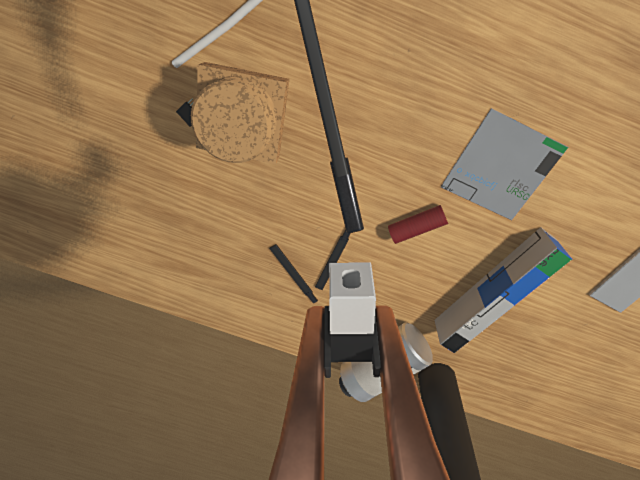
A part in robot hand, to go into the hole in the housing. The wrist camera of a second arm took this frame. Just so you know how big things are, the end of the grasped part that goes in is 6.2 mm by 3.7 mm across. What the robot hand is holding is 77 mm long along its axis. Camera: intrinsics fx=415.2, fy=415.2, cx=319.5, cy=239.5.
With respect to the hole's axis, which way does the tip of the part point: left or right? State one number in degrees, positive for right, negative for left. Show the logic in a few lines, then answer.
Tip at x=355, y=229
30 mm back along its center line: x=320, y=81
If it were straight, that would be at x=358, y=80
The difference has a component of 40.0 px left
At about 5.55 px/mm, that's 40.0 / 5.55 = 7.2 mm
Its back end leans asin(7.2 / 30) = 14° that way, so its tip points right
Answer: 14

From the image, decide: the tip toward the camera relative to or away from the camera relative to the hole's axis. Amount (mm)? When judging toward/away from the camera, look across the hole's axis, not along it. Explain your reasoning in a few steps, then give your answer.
Tip at x=355, y=229, hole at x=351, y=278
Gap along the axis ≈ 19.3 mm
Pushed straight in, it lands at x=353, y=296
Its miss has a component of 17.7 px toward the camera
Scale that way ≈ 2.81 px/mm
Offset = 17.7 / 2.81 = 6.3 mm
Answer: toward, 6.3 mm

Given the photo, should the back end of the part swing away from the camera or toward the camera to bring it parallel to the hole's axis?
toward

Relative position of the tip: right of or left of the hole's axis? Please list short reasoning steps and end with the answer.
Tip at x=355, y=229, hole at x=351, y=278
Gap along the axis ≈ 19.3 mm
Pushed straight in, it lands at x=353, y=296
Its miss has a component of 2.6 px right
Scale that way ≈ 4.14 px/mm
Offset = 2.6 / 4.14 = 0.6 mm
Answer: right
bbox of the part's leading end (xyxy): [346, 225, 364, 233]
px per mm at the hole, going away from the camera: 2.7
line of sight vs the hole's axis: 49°
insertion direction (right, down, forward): [0.03, 0.81, 0.59]
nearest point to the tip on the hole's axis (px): x=352, y=213
